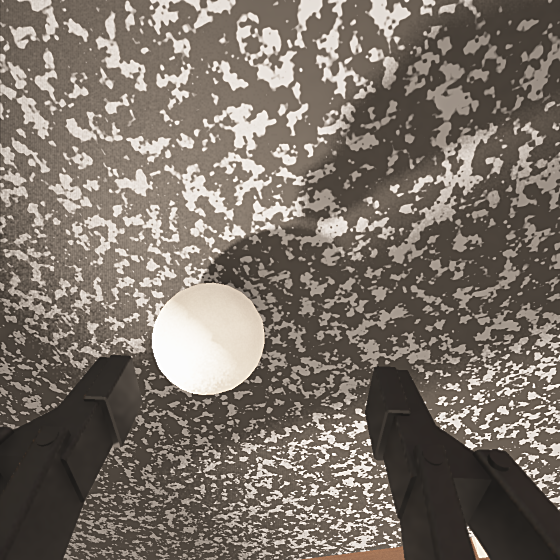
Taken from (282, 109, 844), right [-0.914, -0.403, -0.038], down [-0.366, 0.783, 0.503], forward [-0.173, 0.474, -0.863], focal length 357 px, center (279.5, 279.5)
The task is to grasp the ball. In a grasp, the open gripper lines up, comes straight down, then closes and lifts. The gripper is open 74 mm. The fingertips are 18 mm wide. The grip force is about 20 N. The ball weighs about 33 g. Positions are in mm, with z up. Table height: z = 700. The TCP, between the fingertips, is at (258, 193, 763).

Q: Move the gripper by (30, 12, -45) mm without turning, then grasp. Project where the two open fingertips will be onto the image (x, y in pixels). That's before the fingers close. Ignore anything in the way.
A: (104, 299) and (275, 306)

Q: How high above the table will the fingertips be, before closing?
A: 18 mm

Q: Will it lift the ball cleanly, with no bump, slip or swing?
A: Yes

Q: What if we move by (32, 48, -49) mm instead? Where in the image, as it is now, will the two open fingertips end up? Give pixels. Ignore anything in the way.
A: (91, 347) and (242, 353)

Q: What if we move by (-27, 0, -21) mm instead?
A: (227, 361) and (420, 370)

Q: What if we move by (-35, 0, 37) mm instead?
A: (217, 535) and (518, 551)

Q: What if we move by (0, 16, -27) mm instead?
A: (154, 356) and (336, 364)

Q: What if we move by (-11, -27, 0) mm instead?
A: (193, 330) and (450, 341)

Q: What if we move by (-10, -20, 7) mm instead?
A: (178, 361) and (441, 373)
